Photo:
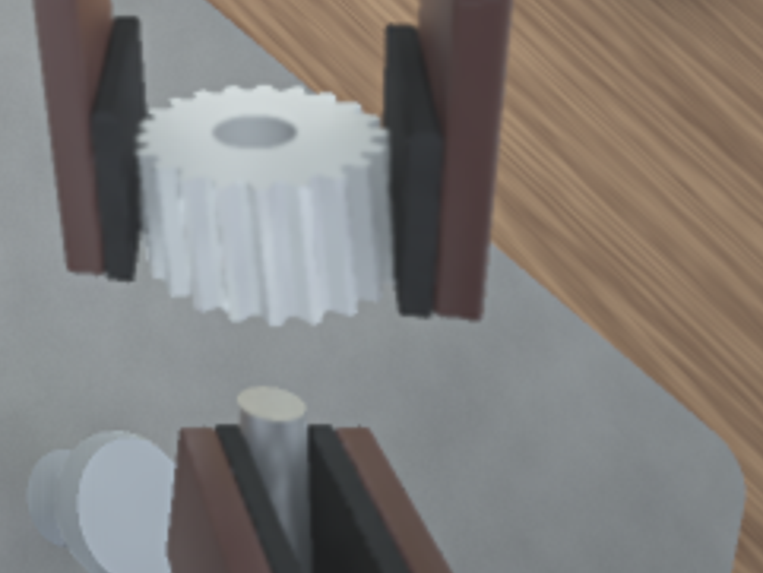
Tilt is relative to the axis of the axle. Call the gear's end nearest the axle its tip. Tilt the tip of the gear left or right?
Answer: Left
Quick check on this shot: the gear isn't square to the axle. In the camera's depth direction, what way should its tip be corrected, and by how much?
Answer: Toward the camera, 10°
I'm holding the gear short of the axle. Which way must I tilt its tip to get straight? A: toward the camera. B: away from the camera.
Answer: A
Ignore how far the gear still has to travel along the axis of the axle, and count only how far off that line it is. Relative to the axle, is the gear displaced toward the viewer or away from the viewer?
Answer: Toward the viewer
